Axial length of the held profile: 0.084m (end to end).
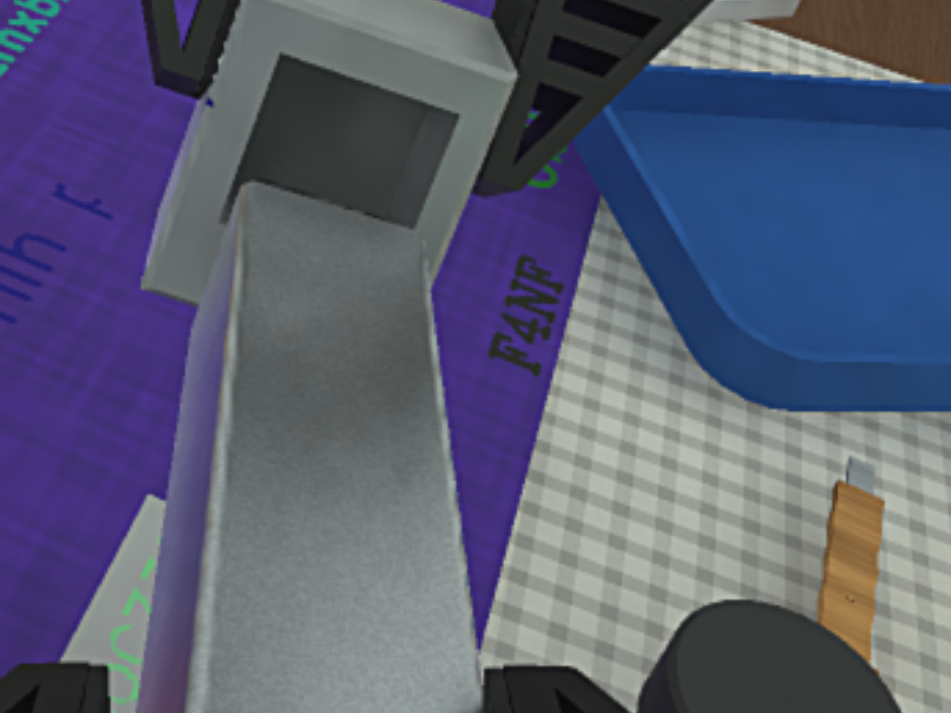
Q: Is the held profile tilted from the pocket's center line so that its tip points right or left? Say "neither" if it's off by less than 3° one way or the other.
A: neither
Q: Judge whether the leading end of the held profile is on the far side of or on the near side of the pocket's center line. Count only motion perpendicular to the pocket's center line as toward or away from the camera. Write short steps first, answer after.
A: Tip at (305, 287), pocket at (337, 169)
Gap along the axis ≈ 11.4 mm
Pushed straight in, it lands at (305, 247)
Its miss has a component of 77.7 px to the far side
Scale that way ≈ 8.49 px/mm
Offset = 77.7 / 8.49 = 9.2 mm
Answer: Far side
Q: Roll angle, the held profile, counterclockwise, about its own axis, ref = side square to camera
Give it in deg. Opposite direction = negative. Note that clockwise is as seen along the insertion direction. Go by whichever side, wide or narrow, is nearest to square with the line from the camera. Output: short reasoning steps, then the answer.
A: Across its tip, its midline runs from (215, 260) to (395, 315)
Square to the camera, that would run from (210, 285) to (401, 290)
So it's rolled about 17° clockwise
Answer: -17
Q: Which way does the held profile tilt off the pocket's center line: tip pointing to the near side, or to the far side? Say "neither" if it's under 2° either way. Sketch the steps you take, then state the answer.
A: Tip at (305, 287)
50 mm back along its center line: (300, 596)
If it were straight, that would be at (307, 546)
The difference has a component of 51.5 px to the far side
At about 11.61 px/mm, that's 51.5 / 11.61 = 4.4 mm
Its tail end leans asin(4.4 / 50) = 5° that way, so its tip points to the near side
Answer: Near side
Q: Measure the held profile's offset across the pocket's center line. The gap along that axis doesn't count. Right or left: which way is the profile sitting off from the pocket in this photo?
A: left
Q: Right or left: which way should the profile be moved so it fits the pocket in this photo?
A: right
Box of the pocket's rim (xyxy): [217, 52, 460, 281]
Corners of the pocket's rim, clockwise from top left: (280, 52), (460, 114), (393, 281), (217, 222)
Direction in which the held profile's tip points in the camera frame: [0.06, -0.34, 0.94]
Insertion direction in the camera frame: [0.05, -0.25, 0.97]
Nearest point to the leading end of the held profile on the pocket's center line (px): (340, 204)
